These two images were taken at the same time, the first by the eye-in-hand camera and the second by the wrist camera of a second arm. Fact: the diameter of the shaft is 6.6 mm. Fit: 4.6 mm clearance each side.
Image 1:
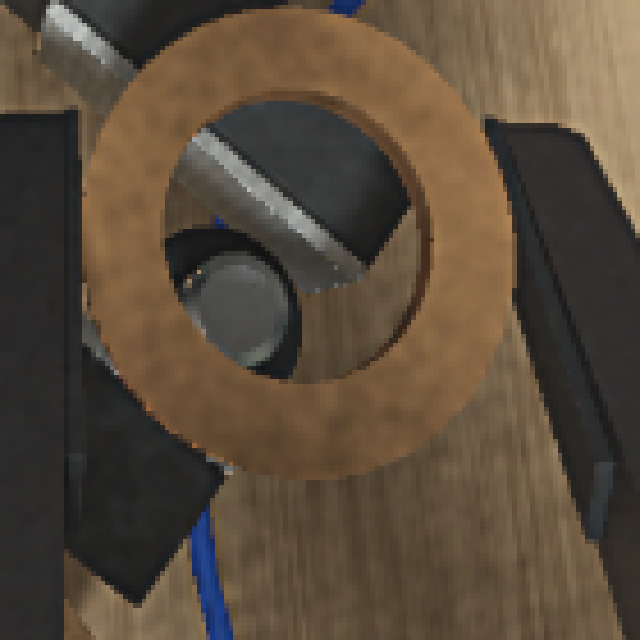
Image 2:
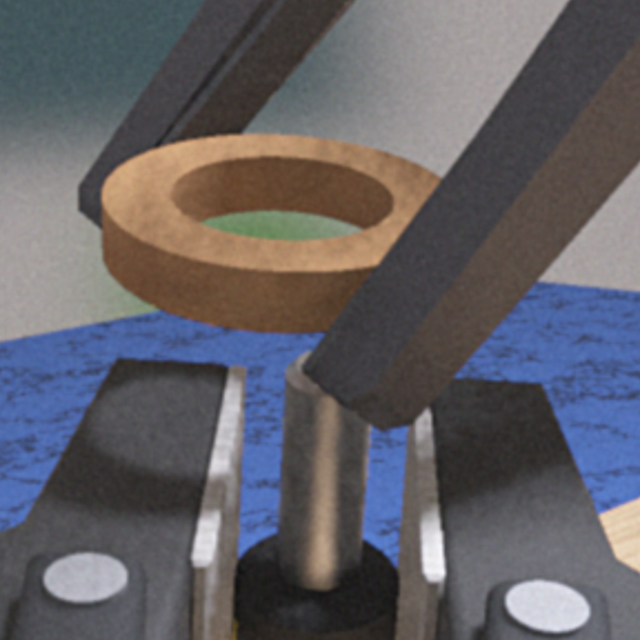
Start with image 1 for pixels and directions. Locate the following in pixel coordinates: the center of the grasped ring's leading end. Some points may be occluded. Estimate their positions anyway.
(288, 237)
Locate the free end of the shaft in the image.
(237, 308)
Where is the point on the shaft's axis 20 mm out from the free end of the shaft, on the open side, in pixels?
(274, 287)
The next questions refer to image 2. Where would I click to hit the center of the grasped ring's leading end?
(280, 254)
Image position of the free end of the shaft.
(330, 365)
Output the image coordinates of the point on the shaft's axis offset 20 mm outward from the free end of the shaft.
(346, 107)
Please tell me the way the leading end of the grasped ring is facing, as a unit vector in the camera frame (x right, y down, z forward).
[-0.05, 0.95, 0.31]
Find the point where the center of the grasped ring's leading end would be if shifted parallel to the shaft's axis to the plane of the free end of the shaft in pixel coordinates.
(274, 364)
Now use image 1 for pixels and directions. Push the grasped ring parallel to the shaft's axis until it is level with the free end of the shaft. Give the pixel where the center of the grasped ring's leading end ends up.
(271, 250)
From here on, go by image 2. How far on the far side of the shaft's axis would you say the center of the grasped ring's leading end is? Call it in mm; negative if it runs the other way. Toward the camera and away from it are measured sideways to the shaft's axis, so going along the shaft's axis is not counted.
0
